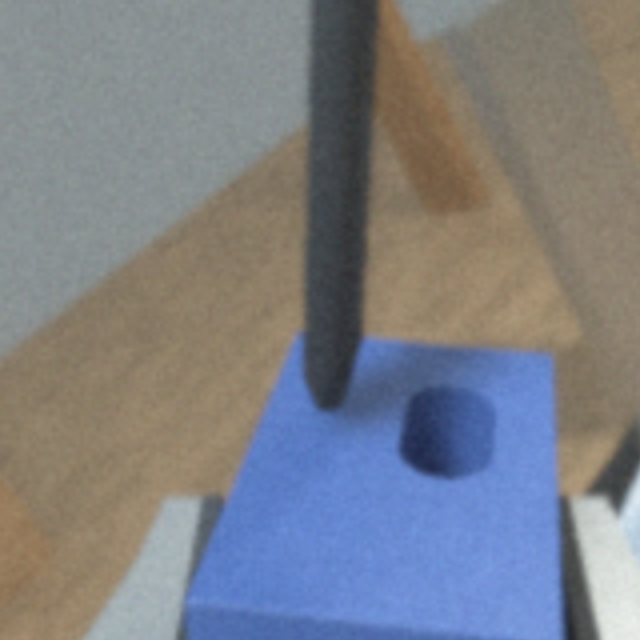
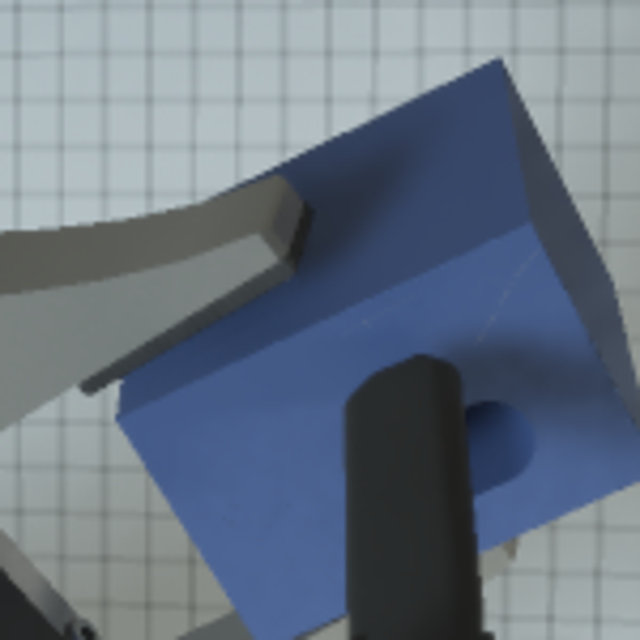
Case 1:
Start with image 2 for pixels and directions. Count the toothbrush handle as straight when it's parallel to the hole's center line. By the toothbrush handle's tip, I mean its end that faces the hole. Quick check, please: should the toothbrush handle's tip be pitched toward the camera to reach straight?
No

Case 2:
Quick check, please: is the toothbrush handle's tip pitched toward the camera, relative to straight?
Yes

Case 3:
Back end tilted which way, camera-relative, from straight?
Away from the camera.

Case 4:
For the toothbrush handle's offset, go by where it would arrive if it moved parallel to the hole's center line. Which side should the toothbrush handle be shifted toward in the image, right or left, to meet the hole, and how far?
Right, 4.3 mm

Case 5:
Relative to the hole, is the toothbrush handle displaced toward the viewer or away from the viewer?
Toward the viewer
